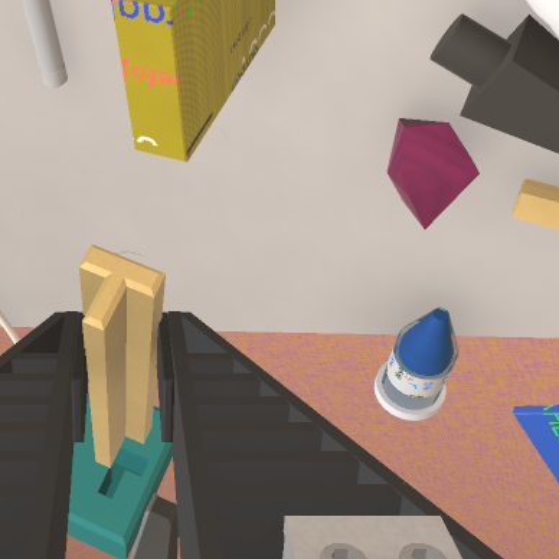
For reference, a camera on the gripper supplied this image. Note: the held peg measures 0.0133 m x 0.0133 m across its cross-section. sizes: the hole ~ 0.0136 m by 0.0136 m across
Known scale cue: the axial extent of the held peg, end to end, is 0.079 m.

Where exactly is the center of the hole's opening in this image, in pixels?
(115, 472)
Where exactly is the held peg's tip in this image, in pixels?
(114, 441)
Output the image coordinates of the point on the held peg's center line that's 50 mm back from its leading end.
(112, 360)
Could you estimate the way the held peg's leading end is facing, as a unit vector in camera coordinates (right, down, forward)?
[0.00, 0.46, 0.89]
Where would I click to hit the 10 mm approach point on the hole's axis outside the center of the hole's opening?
(115, 461)
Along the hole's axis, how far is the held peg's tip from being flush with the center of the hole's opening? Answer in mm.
27.0 mm
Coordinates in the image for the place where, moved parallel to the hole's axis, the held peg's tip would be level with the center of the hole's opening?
(115, 472)
